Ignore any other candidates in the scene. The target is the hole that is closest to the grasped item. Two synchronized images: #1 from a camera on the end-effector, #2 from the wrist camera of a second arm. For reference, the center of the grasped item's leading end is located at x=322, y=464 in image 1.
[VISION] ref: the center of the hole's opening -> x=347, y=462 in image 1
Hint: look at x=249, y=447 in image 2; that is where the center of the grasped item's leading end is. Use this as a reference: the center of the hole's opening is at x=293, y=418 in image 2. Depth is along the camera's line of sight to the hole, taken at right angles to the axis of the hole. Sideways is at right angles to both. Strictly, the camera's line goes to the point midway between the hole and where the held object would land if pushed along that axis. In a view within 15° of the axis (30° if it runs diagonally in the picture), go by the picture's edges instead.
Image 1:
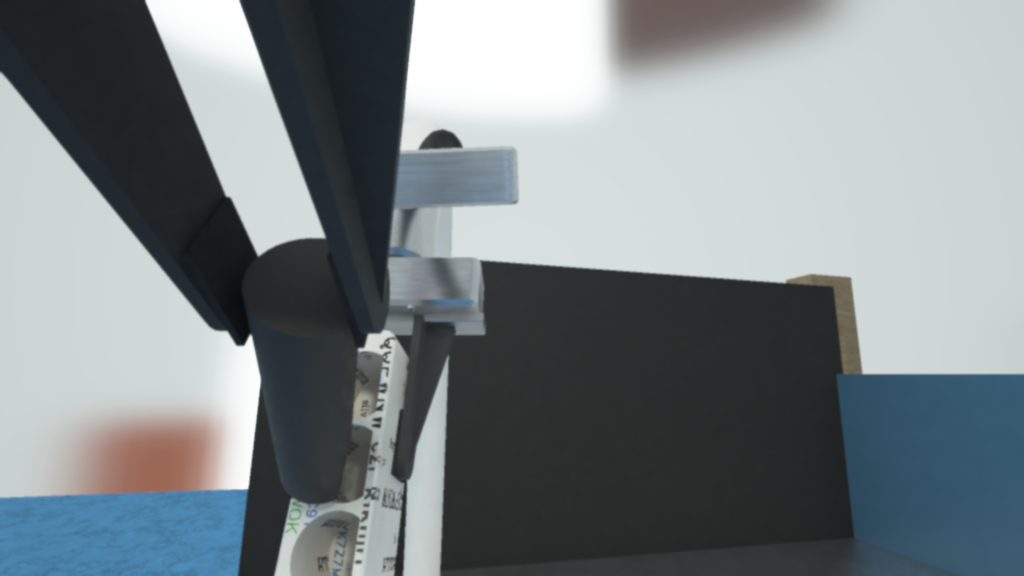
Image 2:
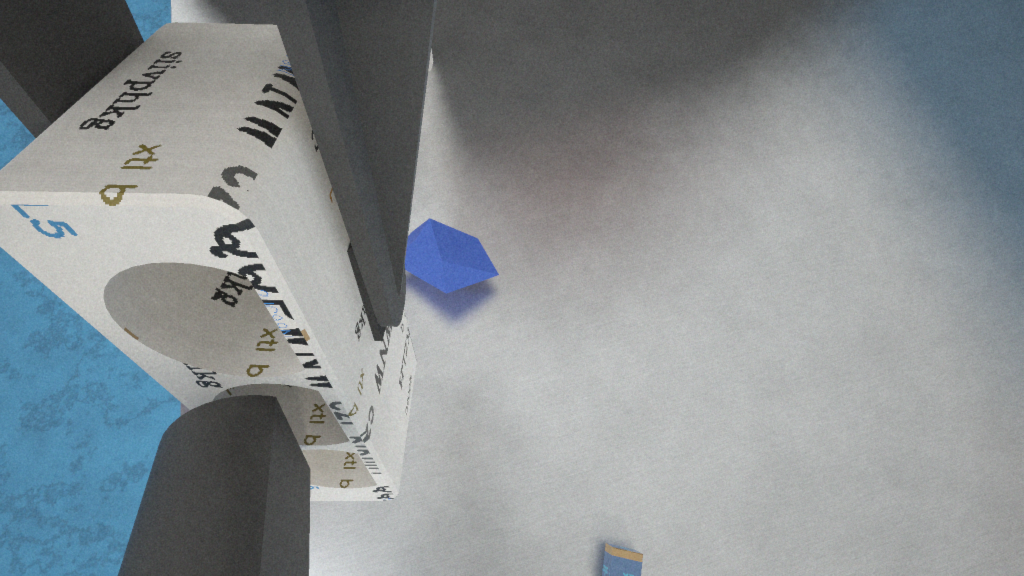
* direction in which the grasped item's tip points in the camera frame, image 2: [-0.32, -0.57, 0.76]
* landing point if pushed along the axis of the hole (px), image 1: x=327, y=466
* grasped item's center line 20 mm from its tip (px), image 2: x=237, y=538

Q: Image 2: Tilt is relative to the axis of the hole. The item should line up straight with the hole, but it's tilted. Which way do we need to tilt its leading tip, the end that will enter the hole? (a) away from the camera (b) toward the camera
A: b

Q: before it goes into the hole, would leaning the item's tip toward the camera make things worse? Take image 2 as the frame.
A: no
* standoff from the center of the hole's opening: 0.59 cm
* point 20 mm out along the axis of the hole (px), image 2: x=263, y=516
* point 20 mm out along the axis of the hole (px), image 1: x=329, y=454
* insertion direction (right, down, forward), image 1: [0.03, 0.48, 0.88]
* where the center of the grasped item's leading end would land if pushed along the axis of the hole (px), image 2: x=258, y=421

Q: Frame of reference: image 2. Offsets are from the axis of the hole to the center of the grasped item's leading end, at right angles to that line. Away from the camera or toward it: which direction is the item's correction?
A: Toward the camera.

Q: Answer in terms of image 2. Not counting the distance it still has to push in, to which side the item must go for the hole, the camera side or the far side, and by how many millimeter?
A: To the camera side, 5.0 mm.

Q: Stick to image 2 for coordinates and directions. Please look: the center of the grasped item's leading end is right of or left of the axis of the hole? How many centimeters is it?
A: left, 0.66 cm

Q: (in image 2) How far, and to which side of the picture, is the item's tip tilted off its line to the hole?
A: 9.5° to the left

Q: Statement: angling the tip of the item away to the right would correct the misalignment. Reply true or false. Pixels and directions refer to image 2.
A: true
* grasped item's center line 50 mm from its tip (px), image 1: x=320, y=408
